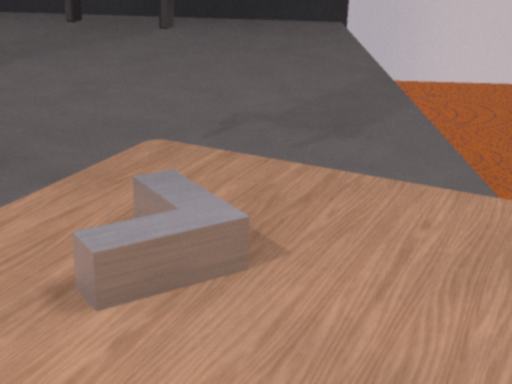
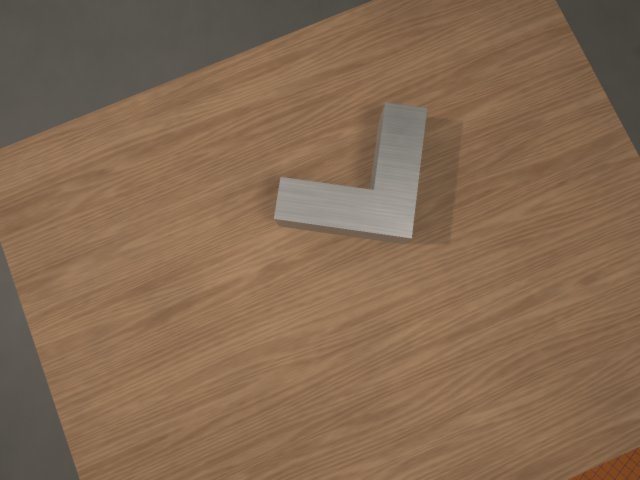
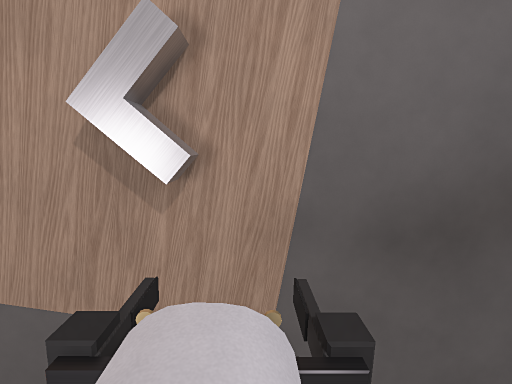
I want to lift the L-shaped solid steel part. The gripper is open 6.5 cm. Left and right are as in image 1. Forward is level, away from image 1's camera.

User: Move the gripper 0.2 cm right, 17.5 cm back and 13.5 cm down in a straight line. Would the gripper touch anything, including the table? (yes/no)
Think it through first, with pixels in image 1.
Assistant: Path of the gripper's tip: [119, 24] to [75, 324]
Height above the table: 12.2 cm to -1.3 cm
After 14.6 cm, a finger hits the L-shaped solid steel part at [148, 215].
Answer: yes
